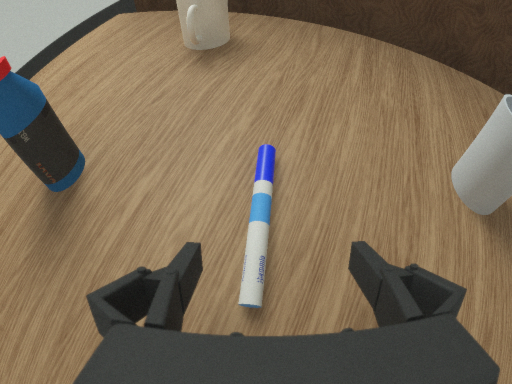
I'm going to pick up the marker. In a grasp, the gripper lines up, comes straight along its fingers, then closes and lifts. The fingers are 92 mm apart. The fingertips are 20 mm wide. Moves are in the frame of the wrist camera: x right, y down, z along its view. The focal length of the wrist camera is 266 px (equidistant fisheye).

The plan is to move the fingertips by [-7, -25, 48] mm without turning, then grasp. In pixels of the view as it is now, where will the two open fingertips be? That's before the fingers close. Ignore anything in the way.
[205, 210] and [322, 210]

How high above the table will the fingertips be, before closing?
14 mm

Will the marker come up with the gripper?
Yes.

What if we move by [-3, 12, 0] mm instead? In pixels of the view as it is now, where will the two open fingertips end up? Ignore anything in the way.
[198, 275] and [345, 274]

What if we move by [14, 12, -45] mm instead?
[213, 305] and [402, 296]
